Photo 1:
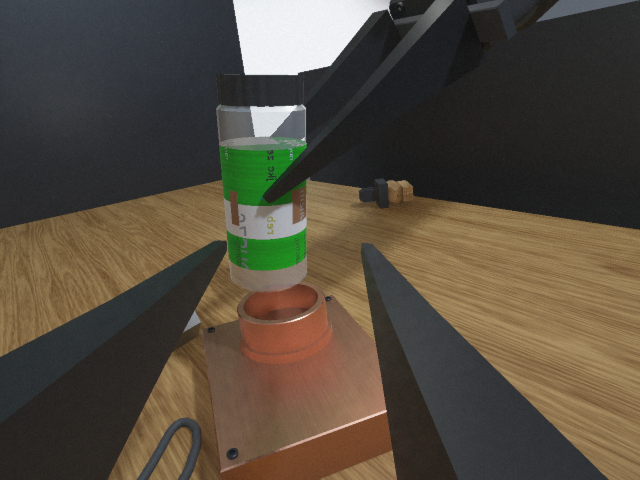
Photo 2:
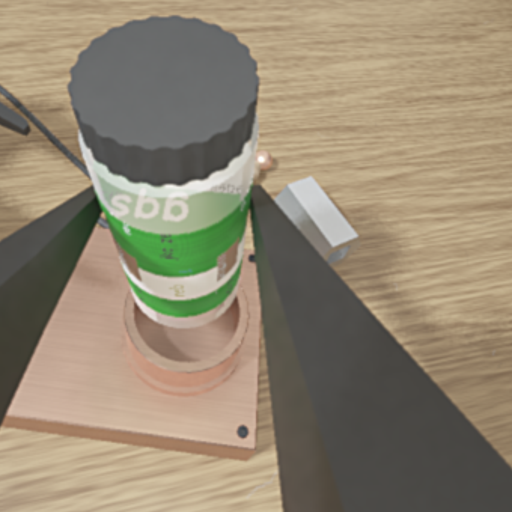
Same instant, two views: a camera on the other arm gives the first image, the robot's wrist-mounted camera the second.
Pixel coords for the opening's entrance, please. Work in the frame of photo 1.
[280, 300]

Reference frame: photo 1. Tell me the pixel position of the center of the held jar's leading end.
[269, 275]

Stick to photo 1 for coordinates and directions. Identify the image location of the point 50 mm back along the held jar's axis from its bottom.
[264, 182]

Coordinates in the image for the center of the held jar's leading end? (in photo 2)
[185, 275]

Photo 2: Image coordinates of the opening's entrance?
[187, 308]

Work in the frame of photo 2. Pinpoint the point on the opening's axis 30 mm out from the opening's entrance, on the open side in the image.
[192, 270]

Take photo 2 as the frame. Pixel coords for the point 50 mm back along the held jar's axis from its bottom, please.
[177, 203]

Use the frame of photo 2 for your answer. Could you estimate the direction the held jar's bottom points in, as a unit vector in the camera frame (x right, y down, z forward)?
[0.00, 0.57, 0.82]

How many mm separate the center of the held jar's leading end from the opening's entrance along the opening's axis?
17.2 mm

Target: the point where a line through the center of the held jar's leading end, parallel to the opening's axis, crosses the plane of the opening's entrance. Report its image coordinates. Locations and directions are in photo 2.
[182, 297]

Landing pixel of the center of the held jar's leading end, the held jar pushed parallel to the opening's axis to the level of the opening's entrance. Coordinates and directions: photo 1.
[273, 304]

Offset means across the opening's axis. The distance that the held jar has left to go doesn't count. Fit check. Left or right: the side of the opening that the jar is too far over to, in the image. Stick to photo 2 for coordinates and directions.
Left

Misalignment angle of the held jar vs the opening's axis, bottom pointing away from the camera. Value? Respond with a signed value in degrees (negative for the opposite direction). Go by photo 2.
+5.4

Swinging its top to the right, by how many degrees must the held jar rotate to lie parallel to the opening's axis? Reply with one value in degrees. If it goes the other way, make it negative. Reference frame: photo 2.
+5.2

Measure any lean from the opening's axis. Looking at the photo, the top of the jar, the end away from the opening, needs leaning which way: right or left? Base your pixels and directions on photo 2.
right

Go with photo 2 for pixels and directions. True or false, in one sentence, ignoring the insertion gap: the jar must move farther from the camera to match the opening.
False, it must not move farther from the camera.

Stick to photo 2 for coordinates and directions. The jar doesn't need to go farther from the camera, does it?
No, it doesn't.

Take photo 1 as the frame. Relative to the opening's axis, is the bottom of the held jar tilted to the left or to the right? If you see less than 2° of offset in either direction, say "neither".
left

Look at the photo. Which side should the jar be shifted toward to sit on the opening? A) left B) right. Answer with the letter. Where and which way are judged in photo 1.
B

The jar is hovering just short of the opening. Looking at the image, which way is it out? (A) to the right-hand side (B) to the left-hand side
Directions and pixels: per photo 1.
B
